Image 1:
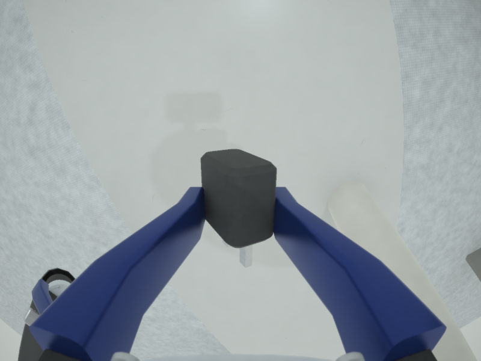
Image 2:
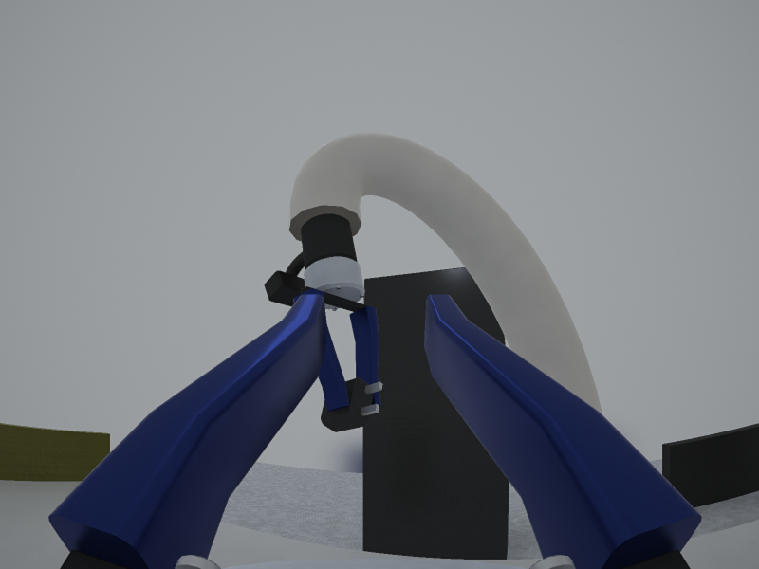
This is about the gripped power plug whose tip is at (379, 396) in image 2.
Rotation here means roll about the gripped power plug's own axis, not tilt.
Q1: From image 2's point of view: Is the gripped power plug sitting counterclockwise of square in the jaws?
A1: no
